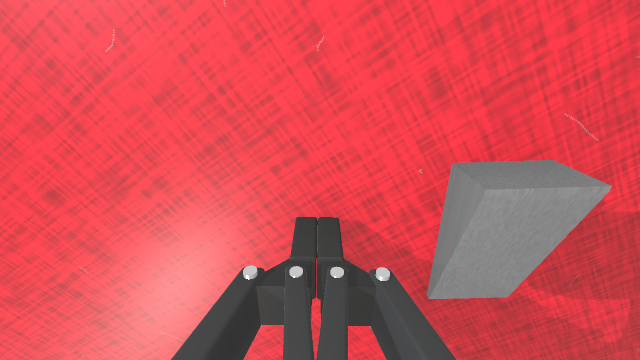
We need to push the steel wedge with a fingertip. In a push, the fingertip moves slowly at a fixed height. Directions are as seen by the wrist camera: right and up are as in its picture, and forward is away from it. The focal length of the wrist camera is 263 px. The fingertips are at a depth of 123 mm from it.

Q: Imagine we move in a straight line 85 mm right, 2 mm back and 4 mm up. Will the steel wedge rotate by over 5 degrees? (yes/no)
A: no
